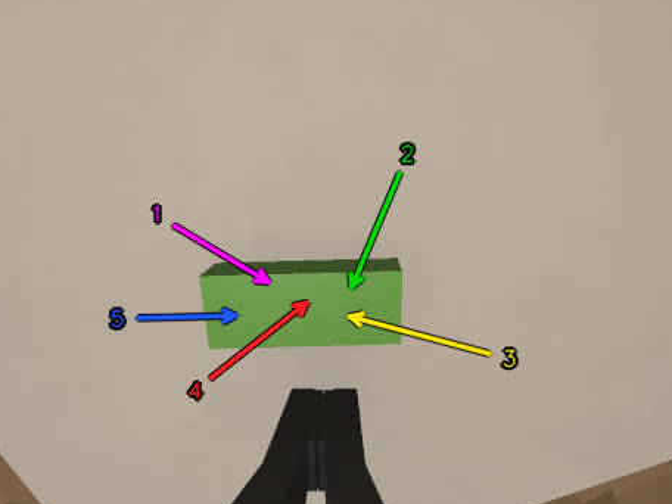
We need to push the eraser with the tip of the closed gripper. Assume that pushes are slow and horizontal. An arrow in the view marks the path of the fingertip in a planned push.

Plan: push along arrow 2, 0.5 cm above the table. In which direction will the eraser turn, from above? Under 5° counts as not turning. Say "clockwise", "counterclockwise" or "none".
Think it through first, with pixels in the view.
The push goes from [399, 173] to [351, 287].
In the view, it goes mostly down.
The center of mass is at [306, 302].
The push's line passes right of the center of mass.
Pushing down, right of the center of mass, turns it clockwise.
Answer: clockwise
